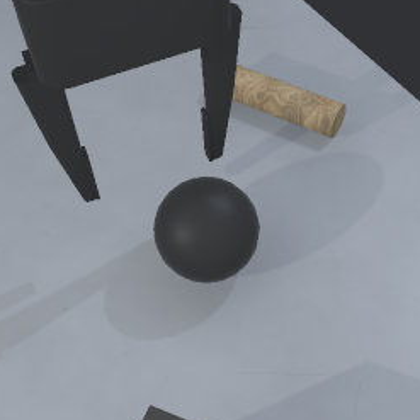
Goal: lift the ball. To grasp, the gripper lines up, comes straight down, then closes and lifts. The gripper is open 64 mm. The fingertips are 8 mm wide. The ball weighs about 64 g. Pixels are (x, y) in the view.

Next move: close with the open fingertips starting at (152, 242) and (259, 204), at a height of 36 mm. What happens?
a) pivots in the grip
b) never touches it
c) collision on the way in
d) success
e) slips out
d
